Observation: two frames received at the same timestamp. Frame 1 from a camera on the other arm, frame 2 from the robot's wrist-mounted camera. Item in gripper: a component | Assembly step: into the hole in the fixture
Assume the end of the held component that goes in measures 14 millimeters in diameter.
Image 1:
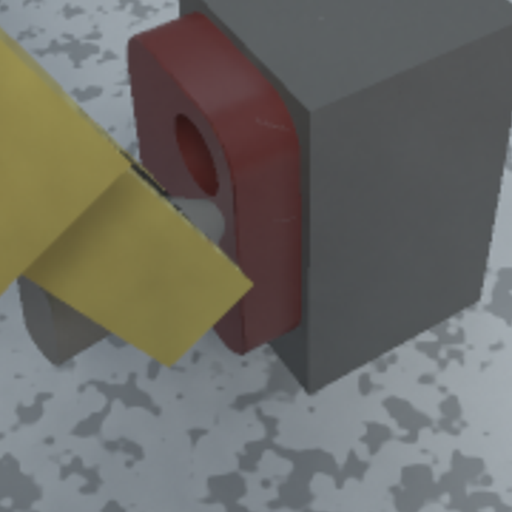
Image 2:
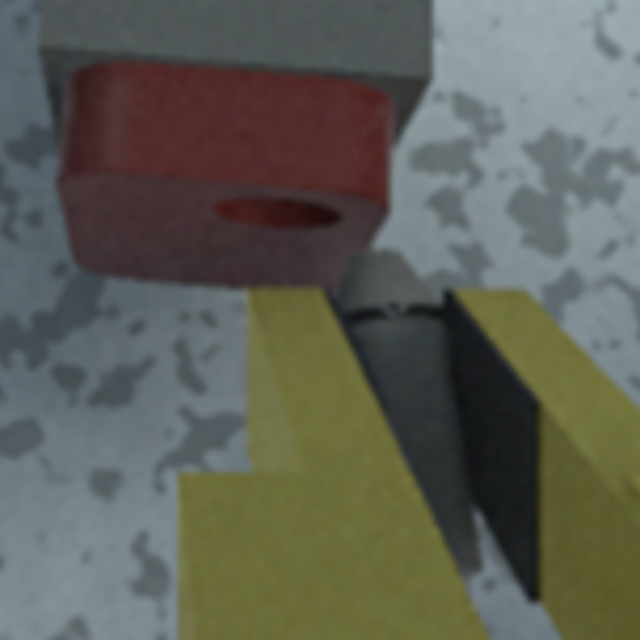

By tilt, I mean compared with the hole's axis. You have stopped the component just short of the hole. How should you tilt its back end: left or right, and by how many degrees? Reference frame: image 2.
Left, 10°

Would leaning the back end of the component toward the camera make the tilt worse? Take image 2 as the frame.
Yes

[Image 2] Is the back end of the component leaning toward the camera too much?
Yes

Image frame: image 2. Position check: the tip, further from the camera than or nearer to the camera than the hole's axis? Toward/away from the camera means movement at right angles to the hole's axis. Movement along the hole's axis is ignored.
further

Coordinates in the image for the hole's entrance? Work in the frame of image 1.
[196, 155]

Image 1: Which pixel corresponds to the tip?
[213, 216]

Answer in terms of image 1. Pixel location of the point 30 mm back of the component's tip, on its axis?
[68, 299]

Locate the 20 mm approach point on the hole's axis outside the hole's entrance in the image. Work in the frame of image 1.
[95, 199]

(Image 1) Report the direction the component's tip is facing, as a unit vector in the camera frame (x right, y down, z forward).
[0.72, -0.41, 0.56]

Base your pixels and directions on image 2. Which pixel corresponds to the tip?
[374, 257]

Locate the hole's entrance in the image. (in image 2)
[278, 213]

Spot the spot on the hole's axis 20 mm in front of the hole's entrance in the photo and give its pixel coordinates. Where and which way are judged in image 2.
[270, 384]

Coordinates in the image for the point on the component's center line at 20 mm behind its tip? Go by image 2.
[402, 428]

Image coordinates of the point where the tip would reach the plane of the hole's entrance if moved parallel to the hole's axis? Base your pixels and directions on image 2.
[375, 227]

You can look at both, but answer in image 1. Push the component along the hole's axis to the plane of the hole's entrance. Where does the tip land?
[231, 207]

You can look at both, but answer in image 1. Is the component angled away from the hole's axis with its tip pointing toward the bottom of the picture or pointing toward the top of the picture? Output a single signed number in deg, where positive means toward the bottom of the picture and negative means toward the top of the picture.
-4

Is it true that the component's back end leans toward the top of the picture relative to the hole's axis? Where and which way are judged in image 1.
no
